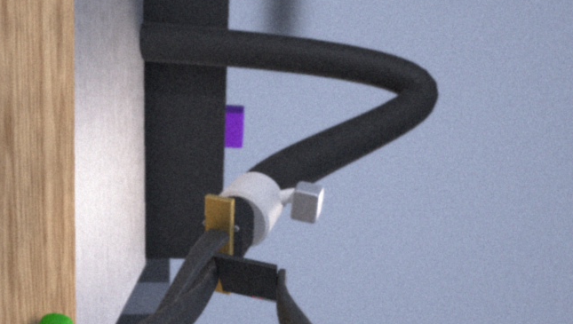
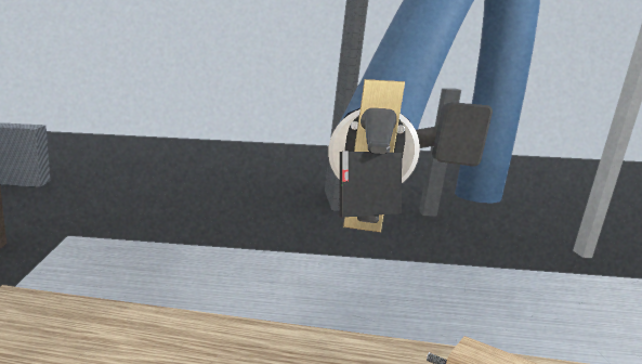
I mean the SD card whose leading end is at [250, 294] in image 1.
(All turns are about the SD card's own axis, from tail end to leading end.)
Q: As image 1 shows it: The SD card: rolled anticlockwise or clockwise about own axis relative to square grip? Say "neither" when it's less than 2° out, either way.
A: Clockwise
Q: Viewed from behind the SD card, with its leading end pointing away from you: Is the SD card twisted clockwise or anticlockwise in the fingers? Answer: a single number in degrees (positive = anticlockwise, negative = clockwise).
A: -11
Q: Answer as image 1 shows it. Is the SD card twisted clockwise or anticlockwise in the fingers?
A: Clockwise
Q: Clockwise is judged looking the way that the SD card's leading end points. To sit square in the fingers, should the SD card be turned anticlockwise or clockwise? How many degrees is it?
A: Anticlockwise, 11°
